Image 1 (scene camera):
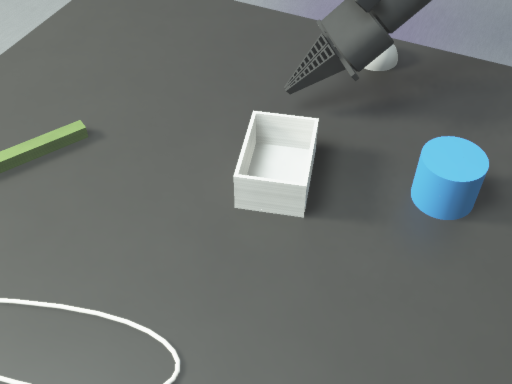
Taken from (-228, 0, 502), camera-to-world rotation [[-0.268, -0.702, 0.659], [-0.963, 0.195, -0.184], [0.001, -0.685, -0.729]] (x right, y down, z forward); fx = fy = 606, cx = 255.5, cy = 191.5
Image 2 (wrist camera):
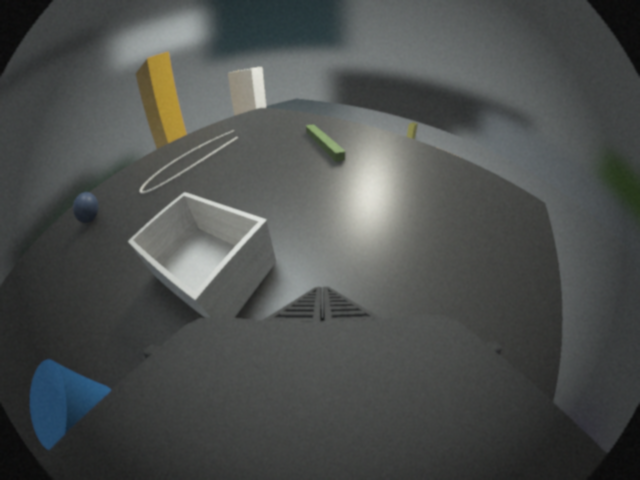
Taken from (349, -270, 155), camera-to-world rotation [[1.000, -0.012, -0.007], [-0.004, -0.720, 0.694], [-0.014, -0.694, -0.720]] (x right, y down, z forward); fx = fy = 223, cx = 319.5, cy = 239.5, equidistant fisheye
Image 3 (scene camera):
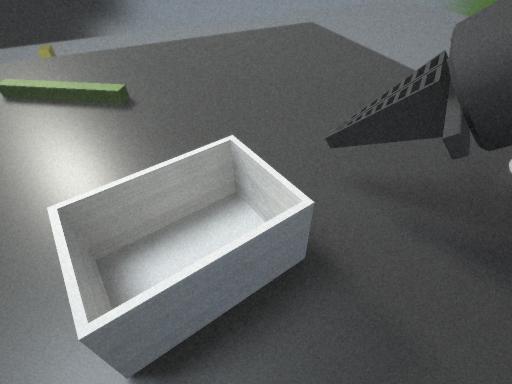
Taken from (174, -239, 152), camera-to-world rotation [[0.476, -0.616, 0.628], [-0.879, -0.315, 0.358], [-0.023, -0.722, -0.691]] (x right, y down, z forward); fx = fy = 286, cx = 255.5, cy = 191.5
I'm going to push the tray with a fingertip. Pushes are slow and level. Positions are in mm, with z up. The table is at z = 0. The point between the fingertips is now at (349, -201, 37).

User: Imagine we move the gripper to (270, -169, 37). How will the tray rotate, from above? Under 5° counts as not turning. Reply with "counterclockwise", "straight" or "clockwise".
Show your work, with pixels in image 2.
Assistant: The push goes from (322, 293) to (216, 253).
In image 2, it goes mostly left.
The center of mass is at (200, 255). Projected to the push's height, it's at (192, 242).
The push's line passes through the center of mass.
Pushing left, through the center of mass, slides it with almost no turn.
Answer: straight
